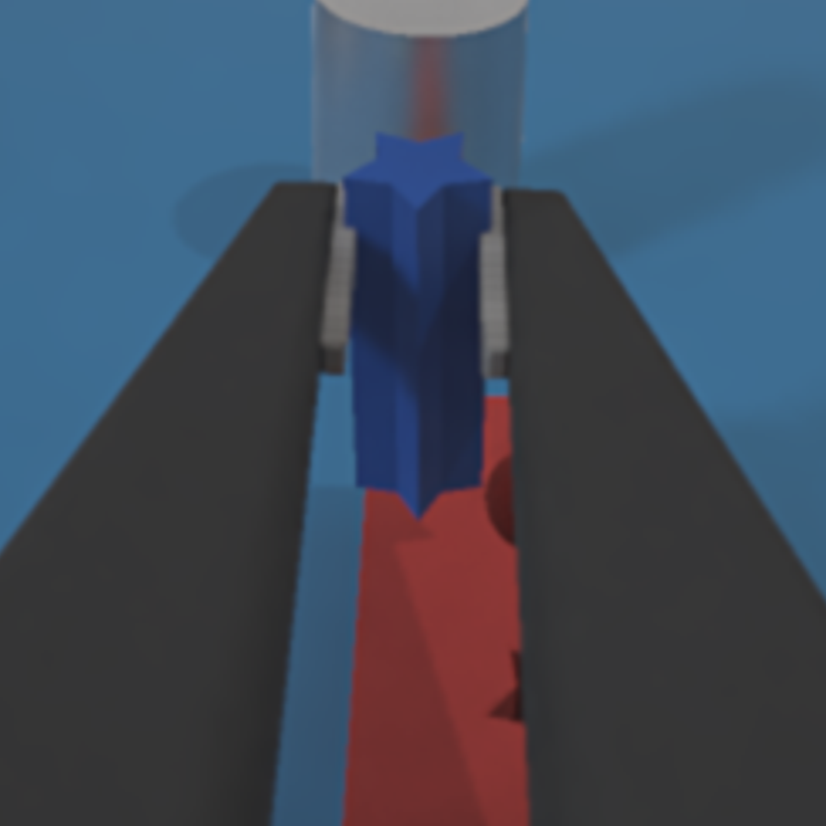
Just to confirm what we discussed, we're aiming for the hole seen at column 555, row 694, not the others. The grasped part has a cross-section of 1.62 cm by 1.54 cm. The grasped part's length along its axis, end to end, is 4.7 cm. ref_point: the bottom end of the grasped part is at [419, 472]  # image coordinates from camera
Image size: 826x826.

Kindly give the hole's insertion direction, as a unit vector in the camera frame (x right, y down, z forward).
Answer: [-0.06, 0.81, 0.58]

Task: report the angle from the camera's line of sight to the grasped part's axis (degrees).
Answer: 44

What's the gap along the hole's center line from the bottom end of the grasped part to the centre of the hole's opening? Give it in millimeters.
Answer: 11.2 mm

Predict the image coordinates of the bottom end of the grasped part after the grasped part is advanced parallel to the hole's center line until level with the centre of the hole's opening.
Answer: [417, 532]

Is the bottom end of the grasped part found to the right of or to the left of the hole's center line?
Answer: left

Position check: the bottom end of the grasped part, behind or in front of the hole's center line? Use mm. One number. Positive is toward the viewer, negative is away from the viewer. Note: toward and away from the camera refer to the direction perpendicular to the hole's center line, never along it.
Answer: -24.3

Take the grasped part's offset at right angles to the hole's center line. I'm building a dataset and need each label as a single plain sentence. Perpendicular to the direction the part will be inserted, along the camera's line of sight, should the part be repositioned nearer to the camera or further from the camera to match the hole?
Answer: It should be repositioned nearer to the camera.

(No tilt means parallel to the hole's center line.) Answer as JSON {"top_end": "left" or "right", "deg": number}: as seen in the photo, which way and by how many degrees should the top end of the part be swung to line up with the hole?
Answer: {"top_end": "right", "deg": 2}

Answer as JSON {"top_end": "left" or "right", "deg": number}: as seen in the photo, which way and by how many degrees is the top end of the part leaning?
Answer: {"top_end": "left", "deg": 2}
